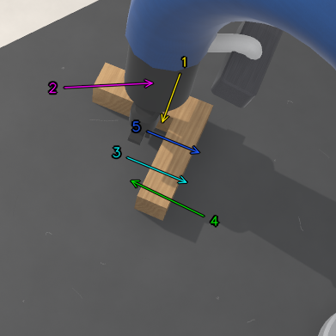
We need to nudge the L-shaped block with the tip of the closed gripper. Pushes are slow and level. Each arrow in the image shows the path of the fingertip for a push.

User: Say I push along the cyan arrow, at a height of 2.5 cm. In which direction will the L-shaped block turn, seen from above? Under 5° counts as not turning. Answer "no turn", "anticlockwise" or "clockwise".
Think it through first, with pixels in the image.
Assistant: The push goes from (127, 157) to (186, 182).
In the image, it goes mostly right.
The center of mass is at (158, 131). Projected to the push's height, it's at (159, 127).
The push's line passes below the center of mass.
Pushing right, below the center of mass, turns it counterclockwise.
Answer: anticlockwise
